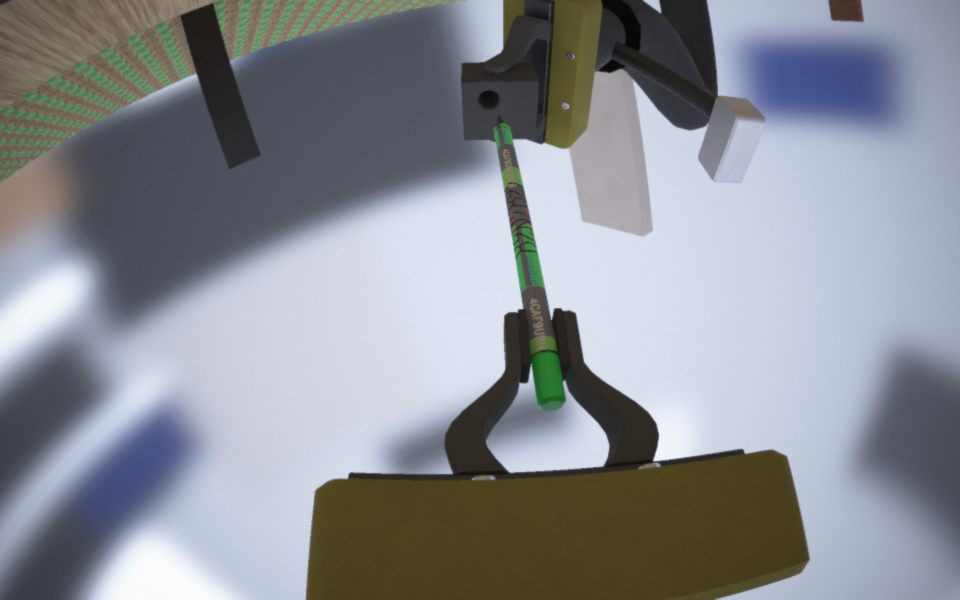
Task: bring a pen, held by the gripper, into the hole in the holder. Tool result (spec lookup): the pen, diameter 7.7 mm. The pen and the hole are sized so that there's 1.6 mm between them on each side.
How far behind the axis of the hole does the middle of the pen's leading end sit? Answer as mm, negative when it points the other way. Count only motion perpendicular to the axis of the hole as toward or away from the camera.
2.2
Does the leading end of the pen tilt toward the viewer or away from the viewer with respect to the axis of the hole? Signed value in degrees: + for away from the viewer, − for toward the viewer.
1
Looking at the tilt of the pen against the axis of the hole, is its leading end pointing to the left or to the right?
left
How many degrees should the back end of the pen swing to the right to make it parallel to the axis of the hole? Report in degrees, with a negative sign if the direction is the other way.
-3
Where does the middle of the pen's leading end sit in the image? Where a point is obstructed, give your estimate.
(499,116)
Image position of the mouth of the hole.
(489,100)
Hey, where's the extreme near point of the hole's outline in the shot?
(488,90)
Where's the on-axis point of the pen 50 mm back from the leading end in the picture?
(511,174)
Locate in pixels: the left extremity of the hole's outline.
(478,101)
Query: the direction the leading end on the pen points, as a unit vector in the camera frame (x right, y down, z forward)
[-0.06, -0.78, 0.62]
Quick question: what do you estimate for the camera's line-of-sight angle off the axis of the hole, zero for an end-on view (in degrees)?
27°
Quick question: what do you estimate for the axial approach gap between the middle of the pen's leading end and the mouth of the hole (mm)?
14.3 mm
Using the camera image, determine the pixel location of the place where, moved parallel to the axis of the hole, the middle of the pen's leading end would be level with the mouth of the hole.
(497,103)
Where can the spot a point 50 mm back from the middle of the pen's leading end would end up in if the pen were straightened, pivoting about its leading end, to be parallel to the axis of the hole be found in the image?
(505,177)
